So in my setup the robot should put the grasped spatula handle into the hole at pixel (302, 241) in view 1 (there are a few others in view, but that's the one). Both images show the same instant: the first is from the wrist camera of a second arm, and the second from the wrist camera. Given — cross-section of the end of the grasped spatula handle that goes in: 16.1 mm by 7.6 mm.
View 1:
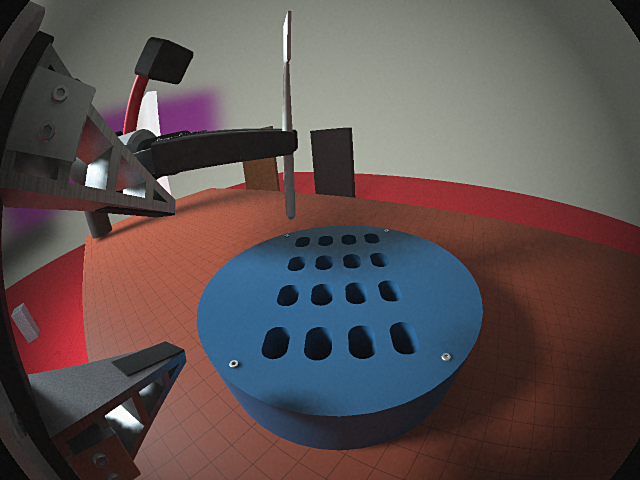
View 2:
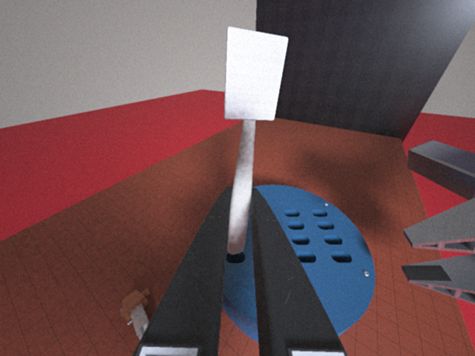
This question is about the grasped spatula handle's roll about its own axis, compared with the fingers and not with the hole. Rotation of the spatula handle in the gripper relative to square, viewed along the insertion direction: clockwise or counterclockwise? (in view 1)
Counterclockwise

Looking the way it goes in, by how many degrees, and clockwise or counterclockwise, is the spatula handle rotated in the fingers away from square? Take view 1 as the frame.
It's rotated 15.8° counterclockwise away from square.

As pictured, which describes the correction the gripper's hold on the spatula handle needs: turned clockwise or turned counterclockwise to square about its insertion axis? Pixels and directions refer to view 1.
It needs to be turned clockwise.

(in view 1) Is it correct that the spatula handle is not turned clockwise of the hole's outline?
Yes

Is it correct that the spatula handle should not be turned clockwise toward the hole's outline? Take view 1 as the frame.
No

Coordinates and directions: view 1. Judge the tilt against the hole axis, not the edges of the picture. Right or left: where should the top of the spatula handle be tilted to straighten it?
left

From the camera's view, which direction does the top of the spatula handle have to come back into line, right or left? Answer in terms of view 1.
Left

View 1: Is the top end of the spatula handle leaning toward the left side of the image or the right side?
Right side

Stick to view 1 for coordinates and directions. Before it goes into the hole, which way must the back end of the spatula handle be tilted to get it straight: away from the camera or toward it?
The back end must be tilted 6.1° away from the camera.

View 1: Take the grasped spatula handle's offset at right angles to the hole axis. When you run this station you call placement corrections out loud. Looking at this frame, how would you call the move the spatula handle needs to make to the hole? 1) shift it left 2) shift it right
2
